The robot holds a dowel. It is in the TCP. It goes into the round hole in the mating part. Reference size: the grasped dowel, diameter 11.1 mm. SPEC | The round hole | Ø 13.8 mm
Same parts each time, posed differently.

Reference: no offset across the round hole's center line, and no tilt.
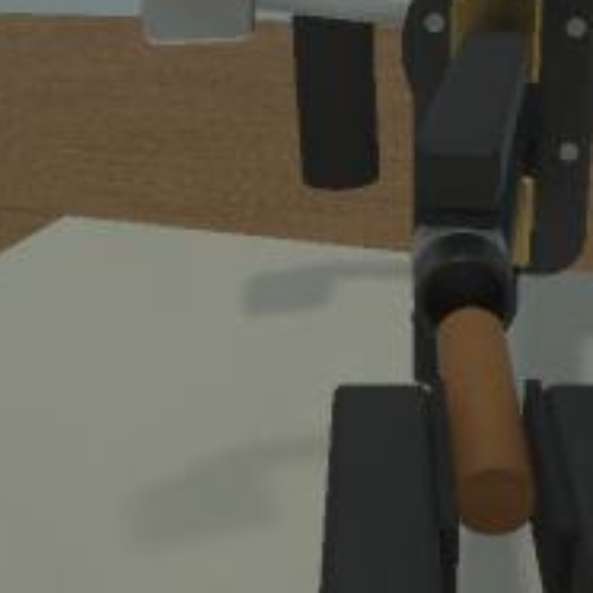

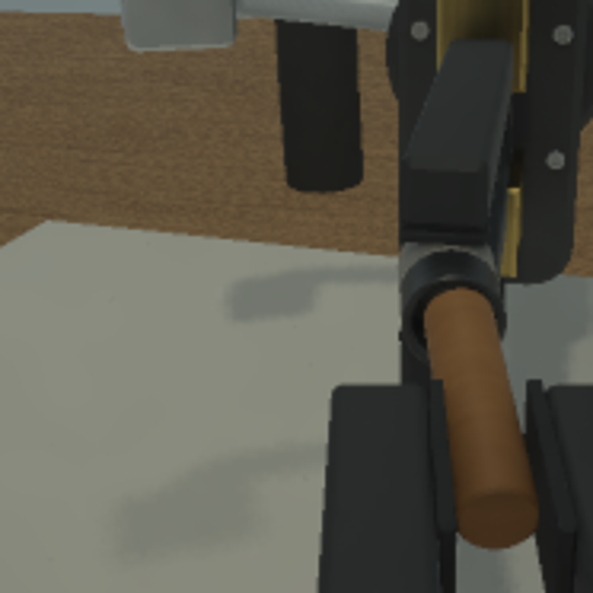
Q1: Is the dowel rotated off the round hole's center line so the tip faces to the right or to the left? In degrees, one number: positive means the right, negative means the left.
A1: -1

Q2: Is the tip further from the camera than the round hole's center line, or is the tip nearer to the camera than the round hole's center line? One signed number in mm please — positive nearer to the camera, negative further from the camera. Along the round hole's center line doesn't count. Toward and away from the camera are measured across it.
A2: 5.1

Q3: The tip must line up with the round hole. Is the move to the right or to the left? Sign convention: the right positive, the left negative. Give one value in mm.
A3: -0.8

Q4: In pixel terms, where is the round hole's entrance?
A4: [454, 324]

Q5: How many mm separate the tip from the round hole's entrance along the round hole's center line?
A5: 7.0 mm
